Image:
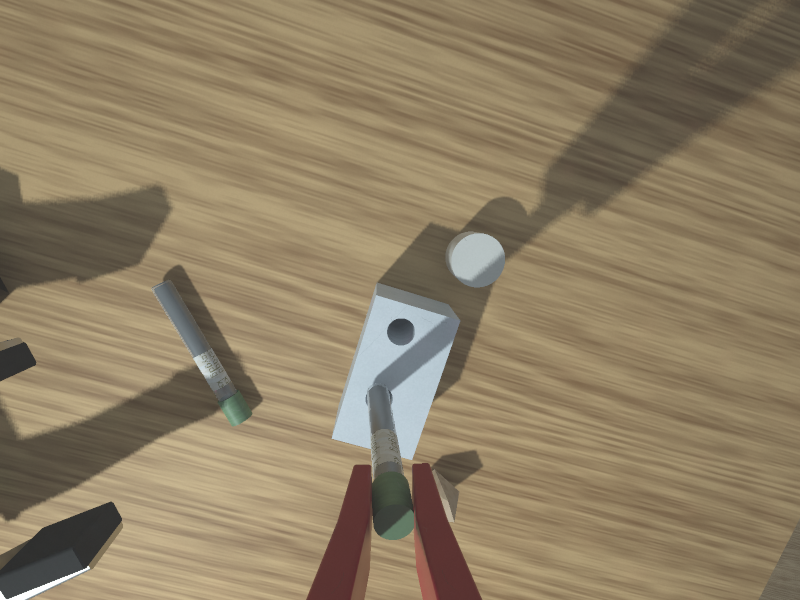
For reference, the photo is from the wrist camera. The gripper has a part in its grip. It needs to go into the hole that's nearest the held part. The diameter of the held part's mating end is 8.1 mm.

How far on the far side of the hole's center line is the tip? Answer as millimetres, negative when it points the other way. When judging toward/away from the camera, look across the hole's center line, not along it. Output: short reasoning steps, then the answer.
Tip at (377, 391), hole at (379, 399)
Gap along the axis ≈ 2.3 mm
Pushed straight in, it lands at (377, 389)
Its miss has a component of 9.7 px closer to the camera
Scale that way ≈ 2.54 px/mm
Offset = 9.7 / 2.54 = 3.8 mm
Answer: -3.8
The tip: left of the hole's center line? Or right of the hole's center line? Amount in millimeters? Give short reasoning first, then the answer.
Tip at (377, 391), hole at (379, 399)
Gap along the axis ≈ 2.3 mm
Pushed straight in, it lands at (377, 389)
Its miss has a component of 1.5 px left
Scale that way ≈ 2.7 px/mm
Offset = 1.5 / 2.7 = 0.6 mm
Answer: Left, 0.6 mm
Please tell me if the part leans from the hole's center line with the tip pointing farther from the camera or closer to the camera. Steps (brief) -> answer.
If it were straight, the part would be seen about 22° from end-on
It's seen about 27° from end-on
Its rear end leans 27 - 22 = 5° farther from the camera, so its tip points closer to the camera
Answer: Closer
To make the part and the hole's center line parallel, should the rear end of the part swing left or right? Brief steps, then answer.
Tip at (377, 391)
50 mm back along its center line: (388, 479)
If it were straight, that would be at (376, 466)
The difference has a component of 12.3 px right
At about 3.87 px/mm, that's 12.3 / 3.87 = 3.2 mm
Its rear end leans asin(3.2 / 50) = 4° that way, so its tip points left
Answer: Left
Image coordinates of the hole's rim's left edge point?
(365, 399)
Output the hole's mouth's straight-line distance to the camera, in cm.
17.4 cm
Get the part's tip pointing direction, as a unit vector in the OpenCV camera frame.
[-0.11, -0.26, 0.96]
